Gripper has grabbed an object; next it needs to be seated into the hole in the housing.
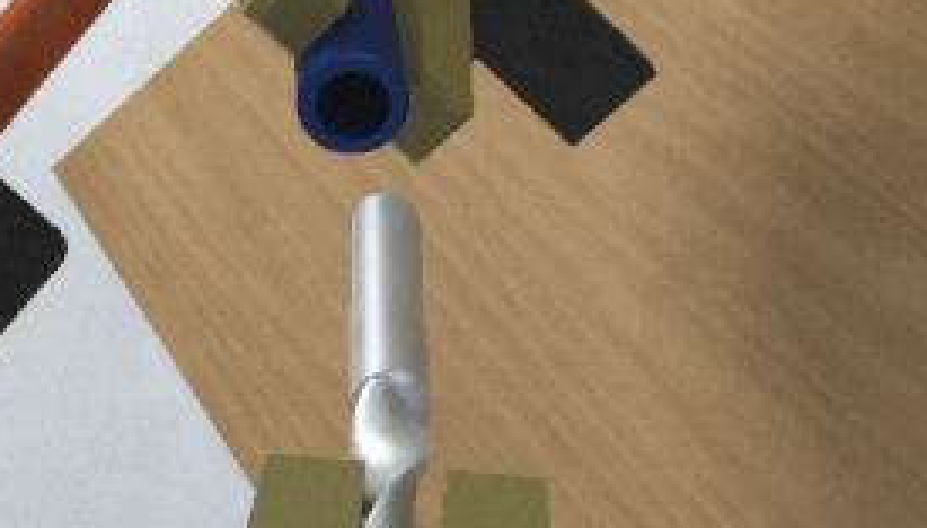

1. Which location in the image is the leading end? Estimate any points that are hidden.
[385, 220]
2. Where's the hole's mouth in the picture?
[353, 105]
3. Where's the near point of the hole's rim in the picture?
[349, 71]
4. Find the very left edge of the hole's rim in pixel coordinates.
[315, 110]
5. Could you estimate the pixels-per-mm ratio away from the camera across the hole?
9.4
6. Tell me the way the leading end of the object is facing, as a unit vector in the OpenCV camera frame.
[0.00, -0.37, 0.93]
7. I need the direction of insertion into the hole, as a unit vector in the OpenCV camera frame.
[-0.05, -0.40, 0.92]
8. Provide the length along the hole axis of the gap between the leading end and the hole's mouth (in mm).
9.4 mm
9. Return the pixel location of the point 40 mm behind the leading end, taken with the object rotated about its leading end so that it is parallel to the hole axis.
[420, 504]
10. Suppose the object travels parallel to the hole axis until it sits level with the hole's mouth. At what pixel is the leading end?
[380, 171]
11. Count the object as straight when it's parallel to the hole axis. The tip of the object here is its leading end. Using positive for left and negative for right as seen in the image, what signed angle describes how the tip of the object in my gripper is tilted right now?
-3°
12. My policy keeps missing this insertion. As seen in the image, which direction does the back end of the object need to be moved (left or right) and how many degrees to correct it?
Right, 3 degrees
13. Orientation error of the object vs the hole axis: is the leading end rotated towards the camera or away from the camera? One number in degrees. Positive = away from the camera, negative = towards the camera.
2
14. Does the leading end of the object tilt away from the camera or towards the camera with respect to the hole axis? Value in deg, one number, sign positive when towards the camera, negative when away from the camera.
-2
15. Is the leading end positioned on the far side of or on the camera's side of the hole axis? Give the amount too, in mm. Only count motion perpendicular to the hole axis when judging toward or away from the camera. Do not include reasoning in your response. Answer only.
Far side, 7.4 mm
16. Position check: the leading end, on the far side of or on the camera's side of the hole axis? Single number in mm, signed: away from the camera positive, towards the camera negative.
7.4
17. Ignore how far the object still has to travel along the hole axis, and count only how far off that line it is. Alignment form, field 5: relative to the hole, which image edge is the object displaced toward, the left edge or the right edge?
Right edge
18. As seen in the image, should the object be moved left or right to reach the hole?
Left
